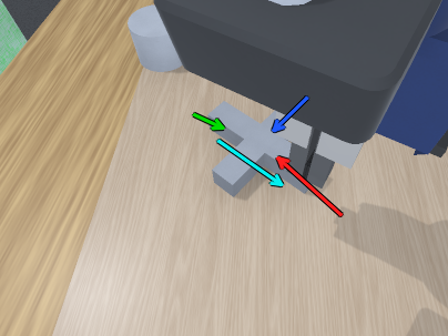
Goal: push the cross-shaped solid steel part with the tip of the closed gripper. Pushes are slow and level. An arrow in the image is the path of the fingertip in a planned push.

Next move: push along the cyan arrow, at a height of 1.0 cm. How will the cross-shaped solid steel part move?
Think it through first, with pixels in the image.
The push goes from (218, 141) to (281, 184).
In the image, it goes mostly right.
The center of mass is at (262, 144).
The push's line passes below the center of mass.
Pushing right, below the center of mass, turns it counterclockwise.
Answer: It slides, and turns counterclockwise by about 45° (seen from above).
